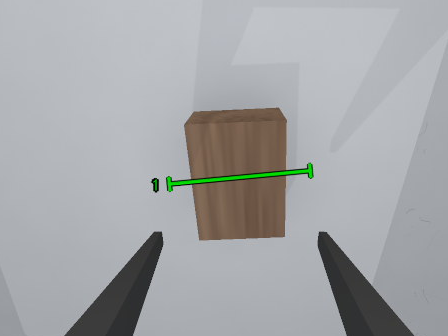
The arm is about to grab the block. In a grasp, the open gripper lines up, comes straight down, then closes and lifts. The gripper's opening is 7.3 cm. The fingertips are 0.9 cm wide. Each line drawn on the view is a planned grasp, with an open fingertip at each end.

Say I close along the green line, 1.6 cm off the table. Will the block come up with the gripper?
Yes
